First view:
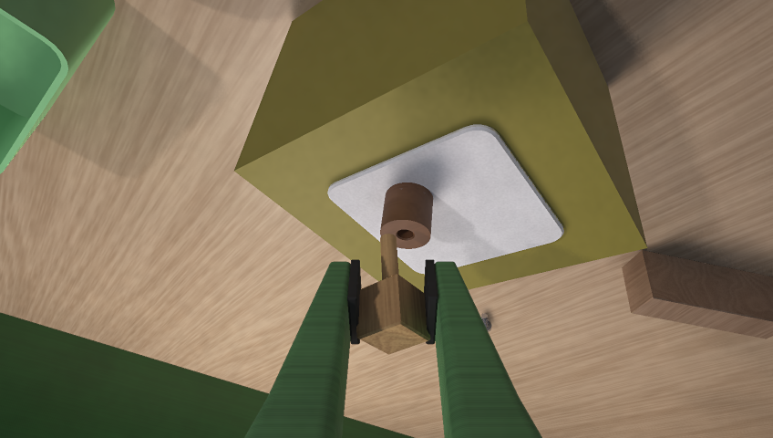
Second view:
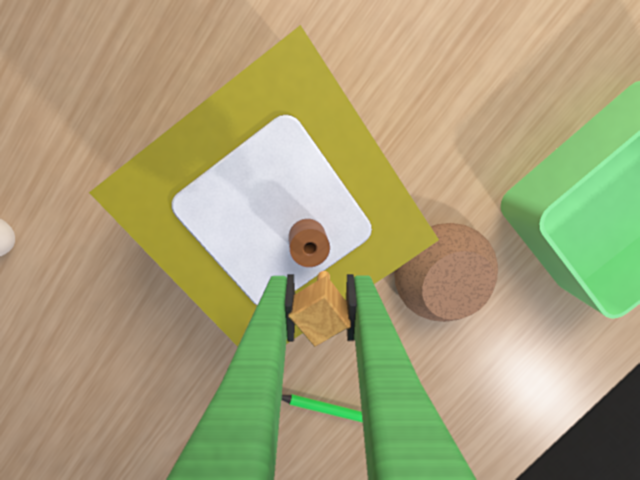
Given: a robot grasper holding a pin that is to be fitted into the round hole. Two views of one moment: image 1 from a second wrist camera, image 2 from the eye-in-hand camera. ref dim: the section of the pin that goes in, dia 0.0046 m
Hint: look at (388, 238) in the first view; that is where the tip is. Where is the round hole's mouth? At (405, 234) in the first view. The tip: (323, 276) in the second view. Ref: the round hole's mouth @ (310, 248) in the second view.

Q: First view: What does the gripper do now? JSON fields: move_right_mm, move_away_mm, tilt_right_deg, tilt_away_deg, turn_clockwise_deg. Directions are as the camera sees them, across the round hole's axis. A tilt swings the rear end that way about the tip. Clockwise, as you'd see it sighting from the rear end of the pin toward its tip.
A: {"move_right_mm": 4.9, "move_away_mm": 8.1, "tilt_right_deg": -9, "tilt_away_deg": 3, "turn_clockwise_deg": 0}
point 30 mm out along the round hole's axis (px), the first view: (395, 326)
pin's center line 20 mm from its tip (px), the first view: (391, 300)
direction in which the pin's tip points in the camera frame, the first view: [-0.05, -0.78, 0.63]
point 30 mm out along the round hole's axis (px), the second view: (317, 281)
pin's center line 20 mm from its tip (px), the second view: (321, 304)
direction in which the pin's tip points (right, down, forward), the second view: [0.05, -0.36, 0.93]
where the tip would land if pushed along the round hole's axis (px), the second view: (321, 268)
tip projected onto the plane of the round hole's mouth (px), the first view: (390, 217)

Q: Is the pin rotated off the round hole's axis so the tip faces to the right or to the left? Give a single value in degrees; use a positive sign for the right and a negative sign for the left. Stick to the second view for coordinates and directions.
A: 9

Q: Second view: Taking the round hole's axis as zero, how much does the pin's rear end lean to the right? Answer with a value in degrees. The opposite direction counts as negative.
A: -9
